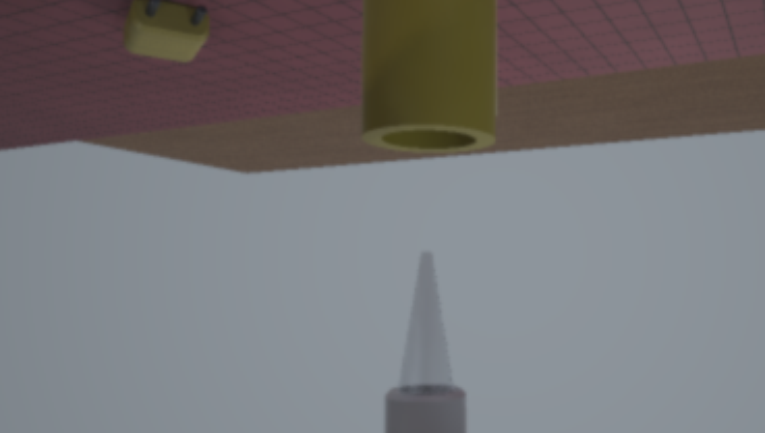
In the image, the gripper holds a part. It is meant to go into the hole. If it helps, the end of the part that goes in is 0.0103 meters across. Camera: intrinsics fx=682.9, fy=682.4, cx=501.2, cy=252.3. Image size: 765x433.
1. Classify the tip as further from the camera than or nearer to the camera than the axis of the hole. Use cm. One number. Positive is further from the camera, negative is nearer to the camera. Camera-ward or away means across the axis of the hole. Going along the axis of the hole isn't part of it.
-0.34
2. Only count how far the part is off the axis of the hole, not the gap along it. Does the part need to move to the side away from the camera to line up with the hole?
Yes
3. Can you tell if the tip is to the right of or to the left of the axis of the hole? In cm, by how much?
0.04 cm left
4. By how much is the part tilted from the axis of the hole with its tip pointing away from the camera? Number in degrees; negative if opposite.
0.0
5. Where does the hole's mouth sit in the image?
(429, 140)
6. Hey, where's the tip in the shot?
(426, 252)
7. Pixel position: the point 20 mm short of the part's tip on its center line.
(426, 359)
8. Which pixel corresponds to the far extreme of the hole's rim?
(429, 149)
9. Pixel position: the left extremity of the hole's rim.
(381, 139)
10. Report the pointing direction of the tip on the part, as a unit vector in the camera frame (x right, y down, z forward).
[0.00, -1.00, 0.04]
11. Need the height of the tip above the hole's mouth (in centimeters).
2.18
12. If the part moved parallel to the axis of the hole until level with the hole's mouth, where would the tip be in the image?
(427, 136)
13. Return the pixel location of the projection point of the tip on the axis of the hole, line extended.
(428, 252)
